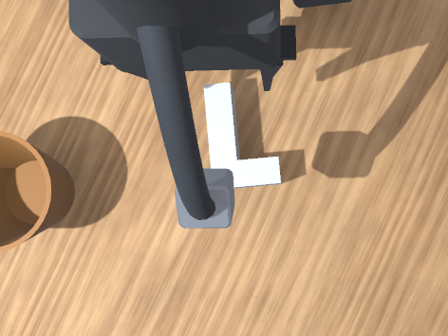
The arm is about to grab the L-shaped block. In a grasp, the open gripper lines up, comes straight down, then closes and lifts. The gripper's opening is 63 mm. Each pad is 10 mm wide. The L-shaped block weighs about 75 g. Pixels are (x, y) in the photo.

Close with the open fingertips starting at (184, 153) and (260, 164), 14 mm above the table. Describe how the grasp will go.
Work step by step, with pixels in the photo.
Way in: a finger hits the L-shaped block at (262, 157).
Answer: A finger hits the L-shaped block on the way in.
